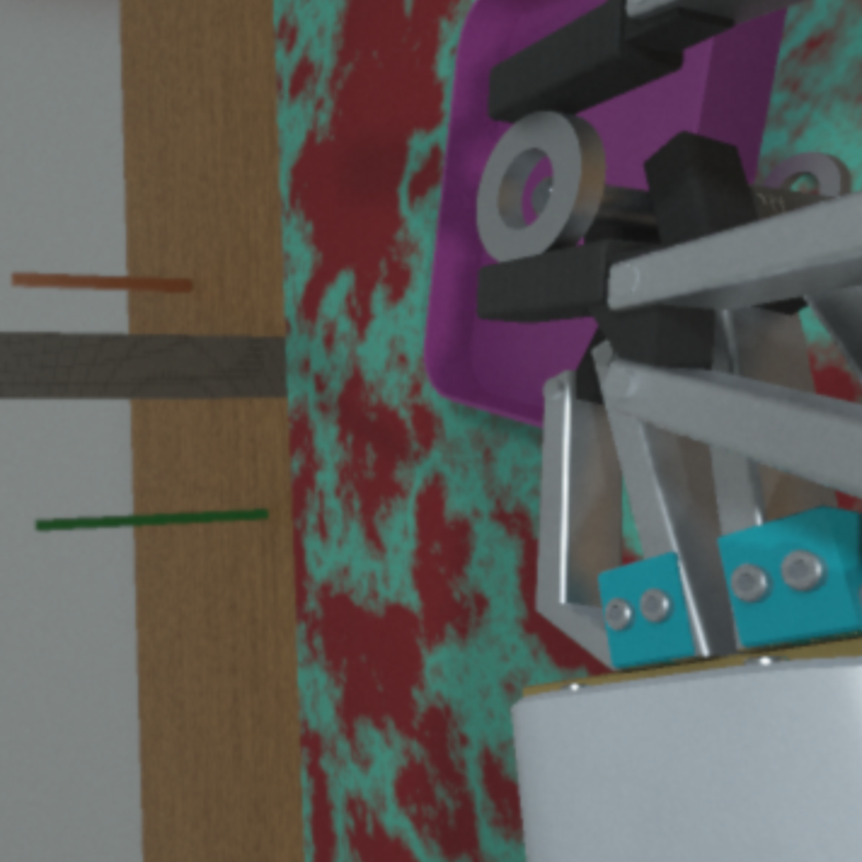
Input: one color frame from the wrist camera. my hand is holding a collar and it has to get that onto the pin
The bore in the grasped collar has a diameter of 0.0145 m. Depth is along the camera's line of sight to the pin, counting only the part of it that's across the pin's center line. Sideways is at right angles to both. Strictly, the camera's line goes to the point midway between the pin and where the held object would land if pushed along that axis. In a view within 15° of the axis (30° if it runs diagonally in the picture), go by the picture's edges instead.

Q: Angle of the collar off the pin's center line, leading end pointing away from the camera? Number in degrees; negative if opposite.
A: 0

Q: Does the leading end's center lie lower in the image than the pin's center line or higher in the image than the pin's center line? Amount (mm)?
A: 0.7 mm higher

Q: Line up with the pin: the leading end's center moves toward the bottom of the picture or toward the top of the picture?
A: down

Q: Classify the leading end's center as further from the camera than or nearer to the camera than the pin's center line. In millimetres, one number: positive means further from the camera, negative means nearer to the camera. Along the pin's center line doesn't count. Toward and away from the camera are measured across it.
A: -3.8

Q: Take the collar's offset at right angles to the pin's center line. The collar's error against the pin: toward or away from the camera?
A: Toward
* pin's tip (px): [541, 196]
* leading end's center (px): [548, 192]
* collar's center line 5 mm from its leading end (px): [526, 189]
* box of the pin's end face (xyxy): [531, 181, 551, 210]
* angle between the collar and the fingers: 90°
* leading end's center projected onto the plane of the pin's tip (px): [555, 193]
